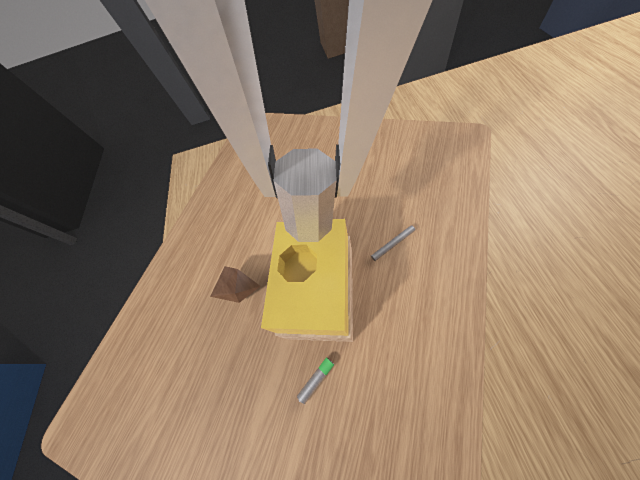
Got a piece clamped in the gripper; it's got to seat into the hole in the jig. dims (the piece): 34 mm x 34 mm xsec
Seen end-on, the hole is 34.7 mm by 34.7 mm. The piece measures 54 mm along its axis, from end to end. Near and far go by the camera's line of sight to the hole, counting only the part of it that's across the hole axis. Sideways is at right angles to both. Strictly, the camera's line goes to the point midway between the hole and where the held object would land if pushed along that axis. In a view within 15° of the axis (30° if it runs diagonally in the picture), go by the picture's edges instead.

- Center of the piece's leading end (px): (308, 221)
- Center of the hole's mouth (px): (297, 262)
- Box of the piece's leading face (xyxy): [285, 203, 331, 242]
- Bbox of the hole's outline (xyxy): [277, 244, 317, 282]
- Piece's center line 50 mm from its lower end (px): (305, 175)
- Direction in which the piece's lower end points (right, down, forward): [-0.01, 0.46, 0.89]
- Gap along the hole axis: 38.0 mm
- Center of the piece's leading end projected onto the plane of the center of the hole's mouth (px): (317, 243)
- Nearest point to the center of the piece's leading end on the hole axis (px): (284, 243)
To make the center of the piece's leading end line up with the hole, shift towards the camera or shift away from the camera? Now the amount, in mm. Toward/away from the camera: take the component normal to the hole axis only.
Towards, 6.7 mm
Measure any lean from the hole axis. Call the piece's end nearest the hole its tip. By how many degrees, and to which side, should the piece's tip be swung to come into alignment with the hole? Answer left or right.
9.3 degrees, right
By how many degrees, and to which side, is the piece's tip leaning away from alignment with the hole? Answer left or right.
9.3 degrees, left
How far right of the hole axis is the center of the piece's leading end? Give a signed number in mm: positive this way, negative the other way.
23.8
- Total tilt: 10.3 degrees
